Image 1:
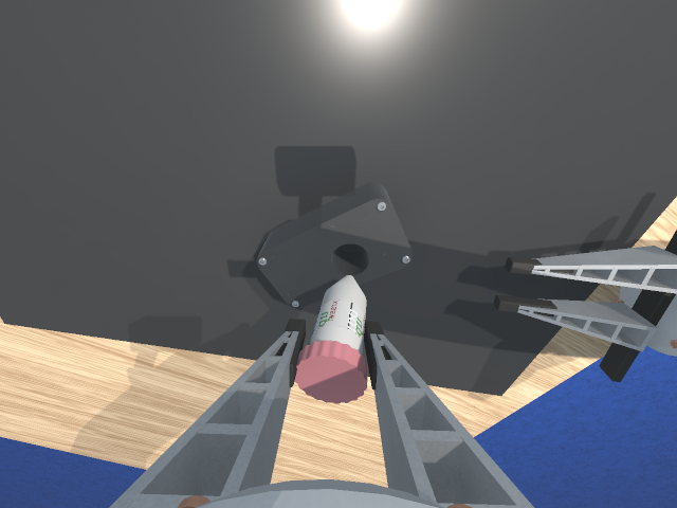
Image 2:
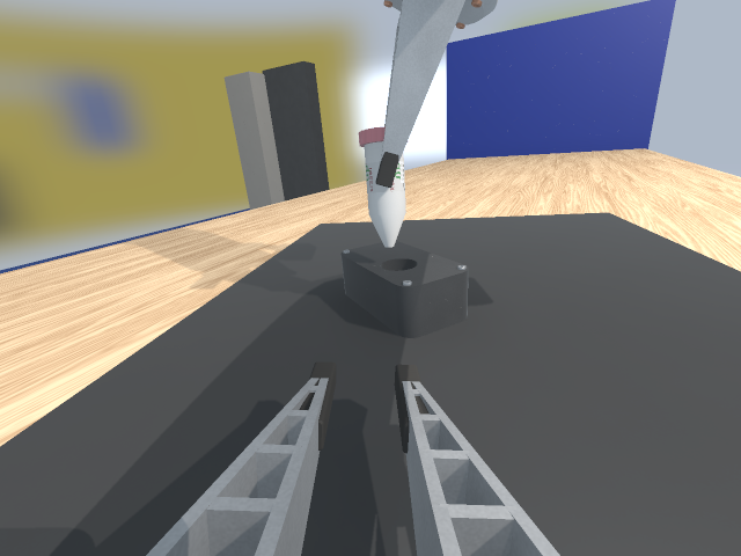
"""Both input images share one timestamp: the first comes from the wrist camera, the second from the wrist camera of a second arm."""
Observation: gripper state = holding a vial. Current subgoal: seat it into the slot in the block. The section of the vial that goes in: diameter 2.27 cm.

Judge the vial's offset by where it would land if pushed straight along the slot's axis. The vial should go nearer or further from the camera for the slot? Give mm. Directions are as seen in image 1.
Nearer, 5 mm.
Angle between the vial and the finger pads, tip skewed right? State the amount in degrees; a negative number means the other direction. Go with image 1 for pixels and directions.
+7
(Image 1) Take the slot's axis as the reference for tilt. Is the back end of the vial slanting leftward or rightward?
It slants leftward.
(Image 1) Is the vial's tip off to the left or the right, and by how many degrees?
The right, 7°
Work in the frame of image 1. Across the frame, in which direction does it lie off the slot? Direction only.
left
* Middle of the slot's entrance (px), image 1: (350, 260)
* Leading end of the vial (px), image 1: (349, 278)
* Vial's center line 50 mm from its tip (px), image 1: (336, 345)
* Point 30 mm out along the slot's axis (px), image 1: (351, 291)
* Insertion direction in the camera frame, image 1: [0.01, -0.51, 0.86]
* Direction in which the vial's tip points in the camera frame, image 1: [0.14, -0.50, 0.86]
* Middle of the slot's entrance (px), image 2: (399, 264)
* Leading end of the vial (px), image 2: (389, 246)
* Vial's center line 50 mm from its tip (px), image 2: (384, 162)
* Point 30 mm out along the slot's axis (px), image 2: (396, 217)
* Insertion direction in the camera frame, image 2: [0.08, 0.93, 0.35]
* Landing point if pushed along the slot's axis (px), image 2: (390, 264)
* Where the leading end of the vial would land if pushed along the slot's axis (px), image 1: (348, 267)
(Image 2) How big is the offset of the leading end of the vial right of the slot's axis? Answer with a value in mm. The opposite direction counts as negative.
-5
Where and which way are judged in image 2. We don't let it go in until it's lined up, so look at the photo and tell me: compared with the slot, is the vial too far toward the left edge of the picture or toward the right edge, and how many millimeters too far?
Toward the left edge, 5 mm
